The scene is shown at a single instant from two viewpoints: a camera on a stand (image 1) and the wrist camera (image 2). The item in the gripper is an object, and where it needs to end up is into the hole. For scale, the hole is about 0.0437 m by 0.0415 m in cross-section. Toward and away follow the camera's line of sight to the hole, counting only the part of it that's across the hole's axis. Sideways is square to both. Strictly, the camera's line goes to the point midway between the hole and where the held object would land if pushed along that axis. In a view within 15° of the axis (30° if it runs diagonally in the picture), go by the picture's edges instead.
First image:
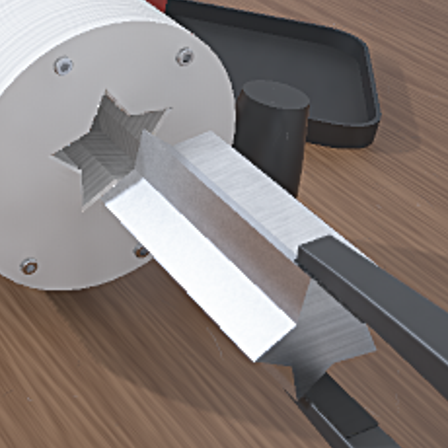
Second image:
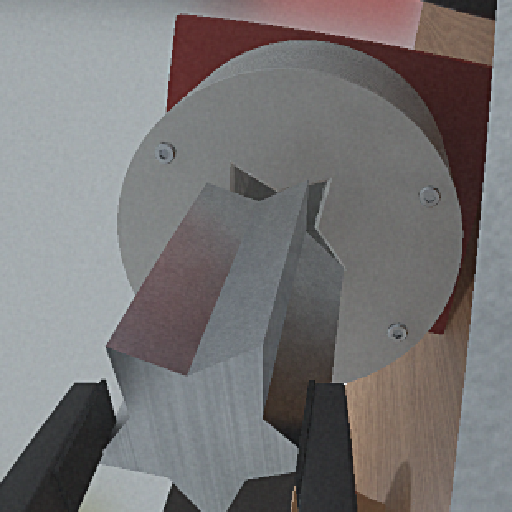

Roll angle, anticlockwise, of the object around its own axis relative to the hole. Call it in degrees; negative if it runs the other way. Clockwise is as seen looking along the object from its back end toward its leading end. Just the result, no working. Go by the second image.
11
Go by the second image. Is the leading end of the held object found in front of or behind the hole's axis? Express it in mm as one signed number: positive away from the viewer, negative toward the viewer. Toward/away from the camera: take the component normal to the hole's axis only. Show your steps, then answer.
The second image: leading end at (262, 245), hole at (271, 233)
The first image: leading end at (160, 179), hole at (113, 150)
Let g be the gap along the axis, d the offset away from the second image's camera, and s the offset to the right in the second image
s ≈ -1.3 mm
In the second image it looks 3.7 mm out along the axis: 0.41 g + 0.91 d + 0.01 s = 3.7
In the first image it looks 17.2 mm out along the axis: 0.69 g - 0.63 d + 0.37 s = 17.2
Solving: g = 20.8 mm, d = -5.3 mm
Answer: -5.3
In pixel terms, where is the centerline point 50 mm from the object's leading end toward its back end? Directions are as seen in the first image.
(255, 268)
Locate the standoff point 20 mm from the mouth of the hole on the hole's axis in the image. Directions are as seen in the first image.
(144, 180)
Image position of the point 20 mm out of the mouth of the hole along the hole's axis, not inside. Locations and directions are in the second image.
(261, 262)
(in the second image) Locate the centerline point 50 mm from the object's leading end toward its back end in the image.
(227, 344)
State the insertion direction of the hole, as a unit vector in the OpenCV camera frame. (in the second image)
[0.00, -0.53, 0.85]
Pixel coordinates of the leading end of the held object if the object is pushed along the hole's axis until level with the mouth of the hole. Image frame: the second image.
(273, 216)
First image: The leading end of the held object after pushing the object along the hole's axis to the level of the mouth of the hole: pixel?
(127, 148)
